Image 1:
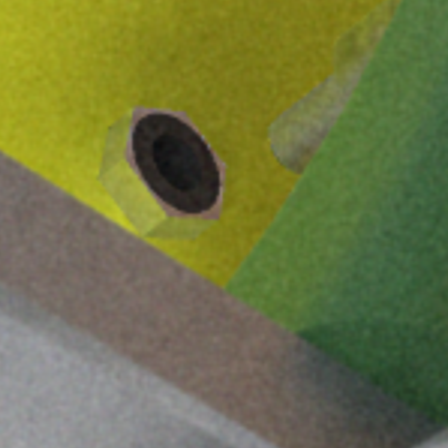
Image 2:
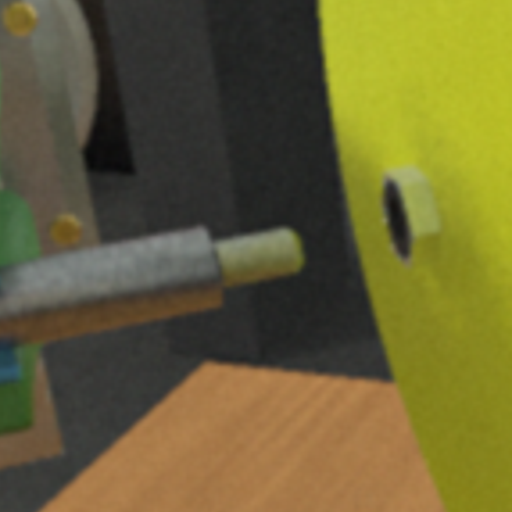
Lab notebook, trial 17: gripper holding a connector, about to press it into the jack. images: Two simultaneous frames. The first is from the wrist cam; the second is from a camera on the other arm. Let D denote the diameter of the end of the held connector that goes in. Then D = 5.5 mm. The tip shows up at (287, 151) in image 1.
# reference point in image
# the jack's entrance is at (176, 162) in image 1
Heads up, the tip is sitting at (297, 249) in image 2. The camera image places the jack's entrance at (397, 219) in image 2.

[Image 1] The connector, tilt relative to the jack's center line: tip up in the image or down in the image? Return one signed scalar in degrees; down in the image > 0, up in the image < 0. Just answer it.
0
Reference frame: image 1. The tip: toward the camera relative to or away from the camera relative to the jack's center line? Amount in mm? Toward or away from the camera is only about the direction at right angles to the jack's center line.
2 mm toward
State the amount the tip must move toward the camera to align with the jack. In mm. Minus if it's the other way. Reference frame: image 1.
-2
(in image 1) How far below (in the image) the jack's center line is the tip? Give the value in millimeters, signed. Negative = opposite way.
5
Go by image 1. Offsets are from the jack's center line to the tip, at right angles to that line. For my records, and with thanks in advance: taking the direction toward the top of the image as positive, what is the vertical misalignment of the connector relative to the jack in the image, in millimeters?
-5 mm
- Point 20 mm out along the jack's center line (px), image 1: (327, 42)
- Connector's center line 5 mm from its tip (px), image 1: (326, 120)
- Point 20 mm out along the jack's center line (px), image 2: (238, 251)
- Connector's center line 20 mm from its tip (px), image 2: (137, 281)
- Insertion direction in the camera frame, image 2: [0.91, -0.23, 0.33]
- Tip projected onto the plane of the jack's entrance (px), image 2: (387, 231)
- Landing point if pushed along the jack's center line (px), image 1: (197, 220)
